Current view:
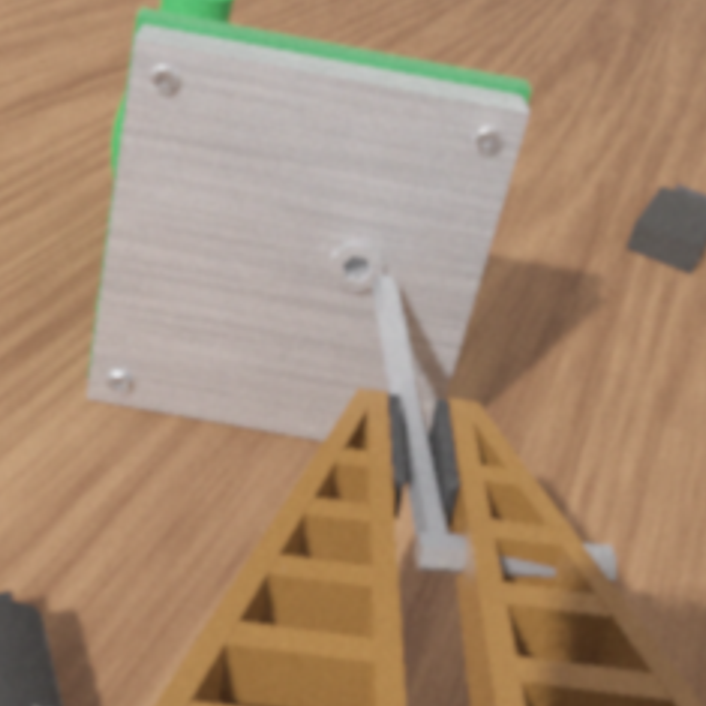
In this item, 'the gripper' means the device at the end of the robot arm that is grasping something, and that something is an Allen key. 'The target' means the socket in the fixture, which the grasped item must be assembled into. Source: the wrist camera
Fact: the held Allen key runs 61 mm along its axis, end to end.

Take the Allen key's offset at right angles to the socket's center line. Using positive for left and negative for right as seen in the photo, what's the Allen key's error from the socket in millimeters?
-4 mm

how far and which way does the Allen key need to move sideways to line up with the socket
4 mm left

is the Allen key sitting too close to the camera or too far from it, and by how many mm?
too far from the camera, 2 mm

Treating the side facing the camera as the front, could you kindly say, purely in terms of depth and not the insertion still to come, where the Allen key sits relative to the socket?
Behind it

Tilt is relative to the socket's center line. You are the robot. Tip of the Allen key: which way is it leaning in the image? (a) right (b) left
b
